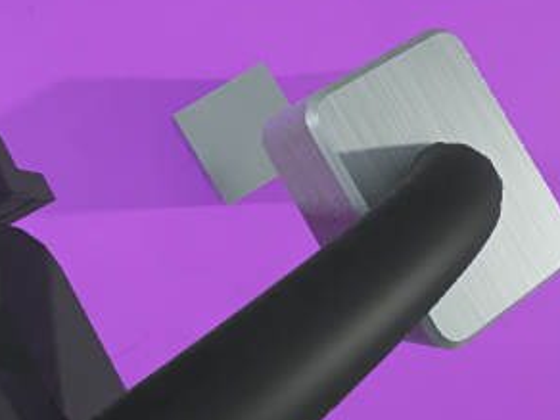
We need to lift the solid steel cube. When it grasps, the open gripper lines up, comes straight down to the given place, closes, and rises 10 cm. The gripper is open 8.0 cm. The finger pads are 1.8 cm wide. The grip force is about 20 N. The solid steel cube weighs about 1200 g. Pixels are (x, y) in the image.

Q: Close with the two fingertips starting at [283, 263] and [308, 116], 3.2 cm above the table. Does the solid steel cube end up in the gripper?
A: No.
